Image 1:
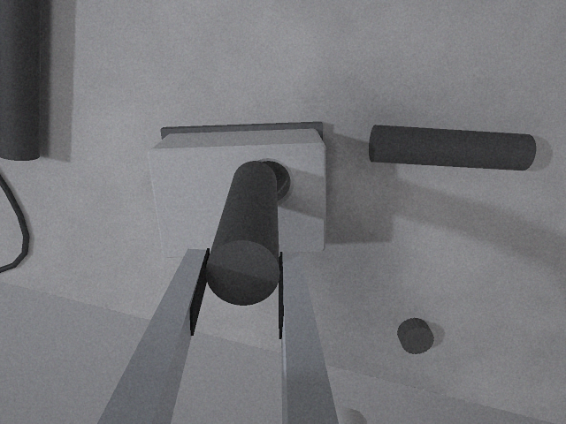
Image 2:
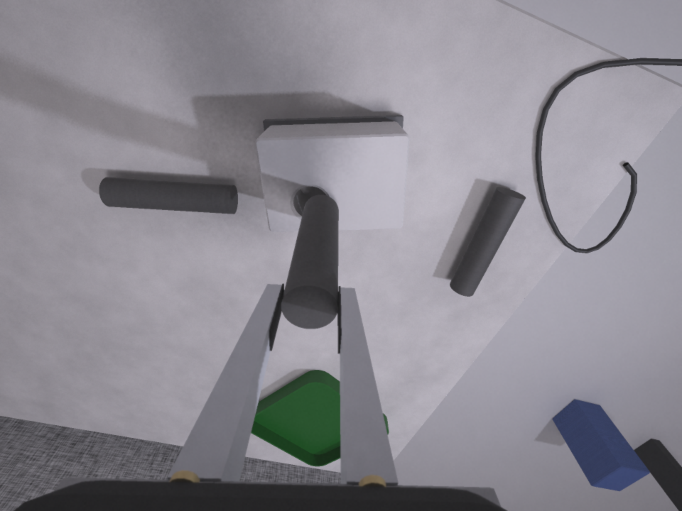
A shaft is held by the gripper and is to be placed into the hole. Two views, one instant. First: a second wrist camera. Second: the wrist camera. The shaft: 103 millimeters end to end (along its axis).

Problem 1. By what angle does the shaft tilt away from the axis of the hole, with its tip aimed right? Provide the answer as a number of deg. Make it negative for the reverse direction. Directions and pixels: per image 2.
0
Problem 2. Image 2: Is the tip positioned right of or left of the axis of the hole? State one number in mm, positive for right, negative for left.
8.0
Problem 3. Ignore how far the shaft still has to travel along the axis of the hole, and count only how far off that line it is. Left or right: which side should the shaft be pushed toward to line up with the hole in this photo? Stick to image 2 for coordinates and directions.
left
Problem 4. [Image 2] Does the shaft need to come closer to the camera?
Yes.
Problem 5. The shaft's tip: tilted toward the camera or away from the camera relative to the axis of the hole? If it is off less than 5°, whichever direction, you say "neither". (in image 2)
neither
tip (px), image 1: (254, 182)
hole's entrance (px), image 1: (268, 183)
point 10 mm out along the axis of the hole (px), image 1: (268, 188)
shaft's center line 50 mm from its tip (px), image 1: (250, 215)
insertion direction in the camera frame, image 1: [-0.02, -0.36, 0.93]
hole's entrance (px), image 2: (310, 204)
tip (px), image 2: (321, 211)
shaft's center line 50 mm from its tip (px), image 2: (317, 246)
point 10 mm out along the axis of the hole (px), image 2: (309, 209)
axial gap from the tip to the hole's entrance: 6.3 mm
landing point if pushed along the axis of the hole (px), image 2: (321, 207)
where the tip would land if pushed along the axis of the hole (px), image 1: (255, 179)
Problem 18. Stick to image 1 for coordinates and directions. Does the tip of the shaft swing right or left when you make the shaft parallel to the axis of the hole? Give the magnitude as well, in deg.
0°
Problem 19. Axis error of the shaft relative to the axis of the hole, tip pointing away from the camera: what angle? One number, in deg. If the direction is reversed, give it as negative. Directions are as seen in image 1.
0
